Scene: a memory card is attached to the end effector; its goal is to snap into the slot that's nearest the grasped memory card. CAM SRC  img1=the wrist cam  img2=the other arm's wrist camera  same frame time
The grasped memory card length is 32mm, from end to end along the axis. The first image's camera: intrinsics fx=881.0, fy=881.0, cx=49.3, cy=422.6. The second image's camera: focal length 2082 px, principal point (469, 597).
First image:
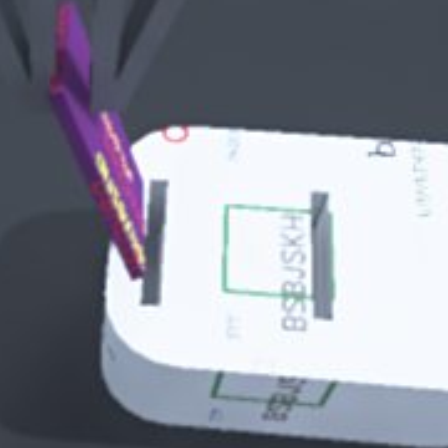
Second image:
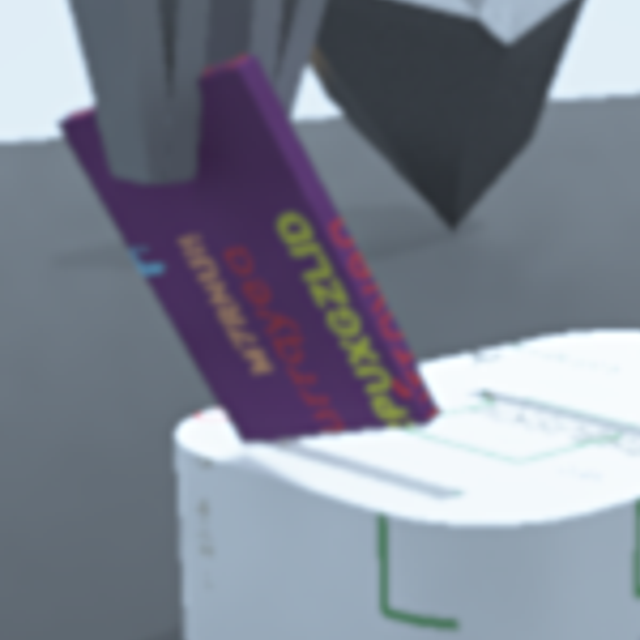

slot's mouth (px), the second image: (355, 466)
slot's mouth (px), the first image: (154, 240)
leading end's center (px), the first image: (138, 229)
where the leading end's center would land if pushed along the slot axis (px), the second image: (339, 476)
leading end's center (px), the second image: (338, 431)
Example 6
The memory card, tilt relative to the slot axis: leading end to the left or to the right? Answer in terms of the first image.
right
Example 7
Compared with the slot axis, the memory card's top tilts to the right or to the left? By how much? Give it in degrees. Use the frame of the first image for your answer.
24 degrees left
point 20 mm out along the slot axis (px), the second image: (351, 234)
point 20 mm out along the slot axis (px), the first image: (167, 152)
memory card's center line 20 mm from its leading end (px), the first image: (92, 121)
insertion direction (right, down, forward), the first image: [0.02, 0.43, 0.90]
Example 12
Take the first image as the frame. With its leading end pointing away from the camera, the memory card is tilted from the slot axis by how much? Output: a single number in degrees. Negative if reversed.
-12
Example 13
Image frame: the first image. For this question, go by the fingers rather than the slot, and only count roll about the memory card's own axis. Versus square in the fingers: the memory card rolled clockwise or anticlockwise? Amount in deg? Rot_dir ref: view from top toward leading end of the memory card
4 degrees clockwise
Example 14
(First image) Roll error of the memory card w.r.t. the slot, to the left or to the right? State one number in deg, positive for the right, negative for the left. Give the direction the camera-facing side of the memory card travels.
6
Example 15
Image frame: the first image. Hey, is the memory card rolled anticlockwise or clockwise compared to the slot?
anticlockwise
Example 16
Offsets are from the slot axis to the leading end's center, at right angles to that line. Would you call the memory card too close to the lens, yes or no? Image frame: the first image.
Yes
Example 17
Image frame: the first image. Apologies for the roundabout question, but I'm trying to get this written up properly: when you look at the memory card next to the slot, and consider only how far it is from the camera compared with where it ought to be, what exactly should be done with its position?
Move it farther from the camera
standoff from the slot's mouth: 3.9 mm
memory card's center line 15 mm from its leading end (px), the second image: (253, 277)
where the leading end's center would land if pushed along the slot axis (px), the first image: (136, 245)
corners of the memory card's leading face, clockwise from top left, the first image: (132, 186), (144, 182), (145, 279), (131, 282)
